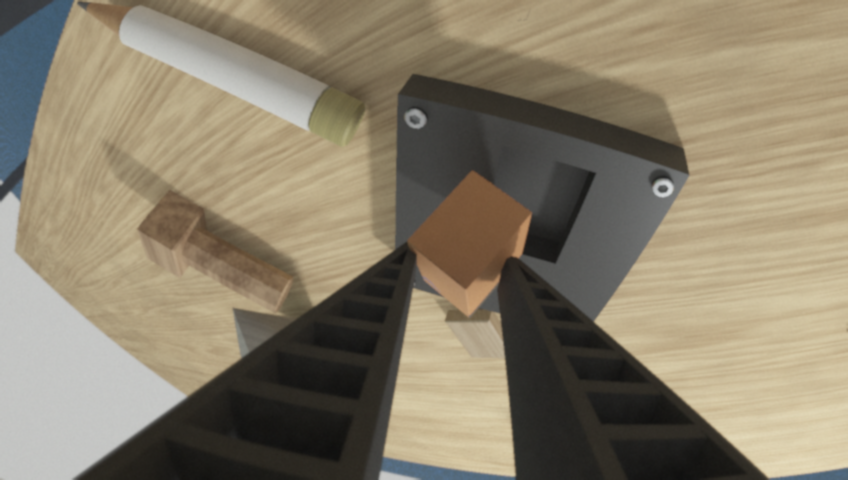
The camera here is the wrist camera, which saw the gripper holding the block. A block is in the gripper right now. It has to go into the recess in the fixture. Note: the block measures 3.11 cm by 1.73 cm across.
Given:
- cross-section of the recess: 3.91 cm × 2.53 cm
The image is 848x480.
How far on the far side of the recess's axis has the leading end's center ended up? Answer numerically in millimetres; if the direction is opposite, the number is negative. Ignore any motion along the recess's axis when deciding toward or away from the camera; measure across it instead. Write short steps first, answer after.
Leading end at (499, 217), recess at (532, 211)
Gap along the axis ≈ 10.7 mm
Pushed straight in, it lands at (507, 191)
Its miss has a component of 13.6 px to the near side
Scale that way ≈ 2.59 px/mm
Offset = 13.6 / 2.59 = 5.3 mm
So: -5.3
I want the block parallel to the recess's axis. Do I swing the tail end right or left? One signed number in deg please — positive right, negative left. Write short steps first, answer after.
Leading end at (499, 217)
20 mm back along its center line: (449, 274)
If it were straight, that would be at (482, 277)
The difference has a component of 34.8 px left
At about 4.13 px/mm, that's 34.8 / 4.13 = 8.4 mm
Its tail end leans asin(8.4 / 20) = 25° that way, so its leading end points right
So: 25
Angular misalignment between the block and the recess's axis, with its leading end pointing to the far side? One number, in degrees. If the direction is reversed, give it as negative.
-21
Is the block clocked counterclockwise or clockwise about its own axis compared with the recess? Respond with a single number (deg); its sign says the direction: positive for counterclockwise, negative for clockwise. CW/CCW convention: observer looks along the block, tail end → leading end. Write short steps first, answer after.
Across its leading end, its midline runs from (474, 199) to (526, 237)
Matched to the recess, that would run from (474, 199) to (526, 237)
So it's rolled about 0°
So: 0
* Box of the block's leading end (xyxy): [472, 169, 532, 257]
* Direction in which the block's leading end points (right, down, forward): [0.66, -0.72, 0.19]
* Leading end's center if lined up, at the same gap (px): (526, 238)
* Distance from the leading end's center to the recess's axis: 9.8 mm
